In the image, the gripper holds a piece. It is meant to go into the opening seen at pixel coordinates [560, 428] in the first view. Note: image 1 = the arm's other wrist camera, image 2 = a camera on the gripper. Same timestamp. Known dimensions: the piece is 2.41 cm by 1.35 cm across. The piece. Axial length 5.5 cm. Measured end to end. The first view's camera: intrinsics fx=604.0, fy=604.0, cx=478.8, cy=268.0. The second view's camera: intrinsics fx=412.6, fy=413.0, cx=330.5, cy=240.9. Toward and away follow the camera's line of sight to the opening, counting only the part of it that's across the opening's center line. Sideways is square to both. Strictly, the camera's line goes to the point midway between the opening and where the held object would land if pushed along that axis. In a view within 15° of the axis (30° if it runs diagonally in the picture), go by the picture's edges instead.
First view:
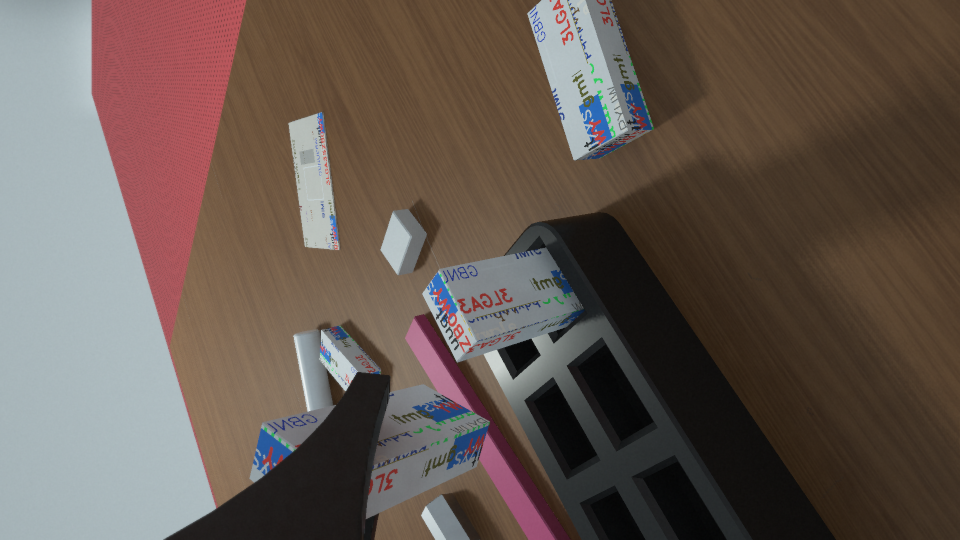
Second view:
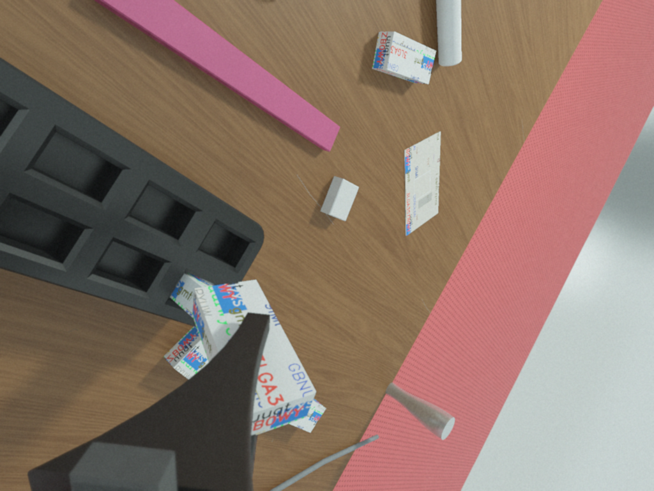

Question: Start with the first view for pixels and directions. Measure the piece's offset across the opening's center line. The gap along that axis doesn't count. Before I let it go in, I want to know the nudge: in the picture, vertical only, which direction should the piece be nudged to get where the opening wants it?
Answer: Down
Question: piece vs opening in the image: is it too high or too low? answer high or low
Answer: high
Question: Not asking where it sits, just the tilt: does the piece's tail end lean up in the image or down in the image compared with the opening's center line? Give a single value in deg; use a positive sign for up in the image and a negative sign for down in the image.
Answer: +1
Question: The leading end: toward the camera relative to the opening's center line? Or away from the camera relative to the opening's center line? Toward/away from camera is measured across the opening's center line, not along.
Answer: Toward
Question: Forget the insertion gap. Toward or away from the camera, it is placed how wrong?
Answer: Too much toward the camera
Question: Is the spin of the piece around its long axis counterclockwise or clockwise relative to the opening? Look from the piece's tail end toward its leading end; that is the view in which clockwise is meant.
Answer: Counterclockwise
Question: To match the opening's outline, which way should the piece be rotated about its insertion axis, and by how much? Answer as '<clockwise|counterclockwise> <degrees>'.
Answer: clockwise 36
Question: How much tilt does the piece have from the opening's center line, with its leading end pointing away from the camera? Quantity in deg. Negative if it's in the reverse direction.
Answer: +20
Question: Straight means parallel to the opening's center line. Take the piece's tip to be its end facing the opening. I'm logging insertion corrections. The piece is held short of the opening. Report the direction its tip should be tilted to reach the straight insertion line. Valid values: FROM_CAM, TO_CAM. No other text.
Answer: TO_CAM
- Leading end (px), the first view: [449, 424]
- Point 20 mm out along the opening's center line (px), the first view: [516, 449]
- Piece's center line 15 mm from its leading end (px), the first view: [415, 435]
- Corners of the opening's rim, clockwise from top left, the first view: [529, 403], [552, 384], [593, 456], [567, 472]
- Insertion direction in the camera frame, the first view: [0.77, -0.16, 0.61]
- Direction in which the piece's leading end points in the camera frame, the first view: [0.56, 0.01, 0.83]
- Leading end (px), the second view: [224, 296]
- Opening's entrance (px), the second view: [166, 215]
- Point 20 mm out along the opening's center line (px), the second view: [187, 228]
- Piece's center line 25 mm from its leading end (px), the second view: [245, 343]
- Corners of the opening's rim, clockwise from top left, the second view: [150, 185], [198, 212], [180, 241], [130, 217]
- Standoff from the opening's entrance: 47.9 mm
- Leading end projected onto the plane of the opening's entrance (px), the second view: [169, 255]
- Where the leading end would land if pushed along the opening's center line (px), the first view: [567, 377]
